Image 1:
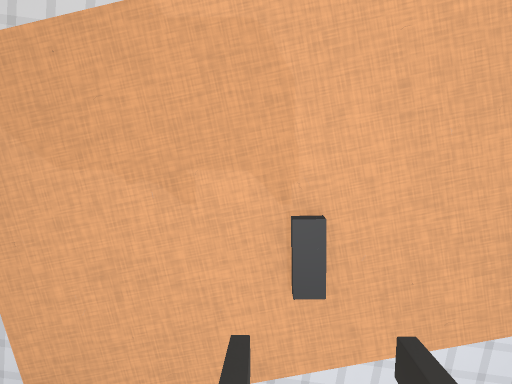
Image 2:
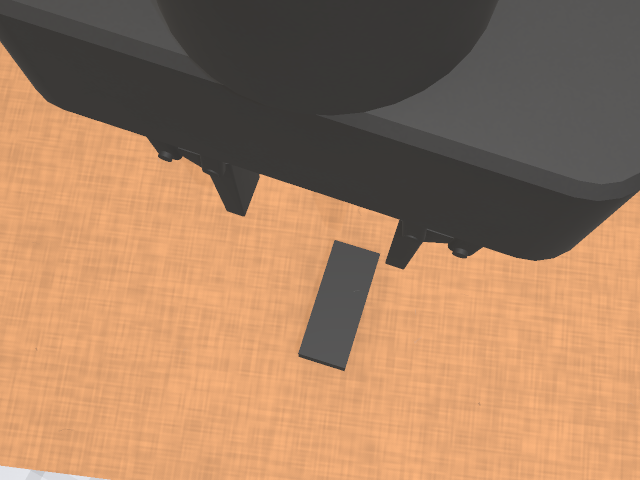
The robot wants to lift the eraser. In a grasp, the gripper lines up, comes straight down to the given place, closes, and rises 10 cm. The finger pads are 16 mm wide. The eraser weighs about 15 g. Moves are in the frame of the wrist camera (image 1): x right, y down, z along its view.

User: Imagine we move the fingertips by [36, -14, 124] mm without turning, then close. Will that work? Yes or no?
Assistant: No
